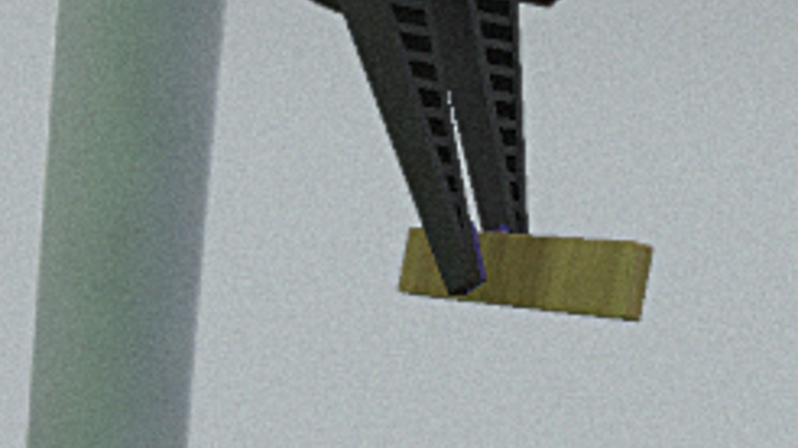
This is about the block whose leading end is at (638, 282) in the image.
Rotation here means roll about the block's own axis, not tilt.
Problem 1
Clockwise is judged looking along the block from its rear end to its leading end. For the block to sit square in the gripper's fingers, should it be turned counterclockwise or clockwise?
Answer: clockwise
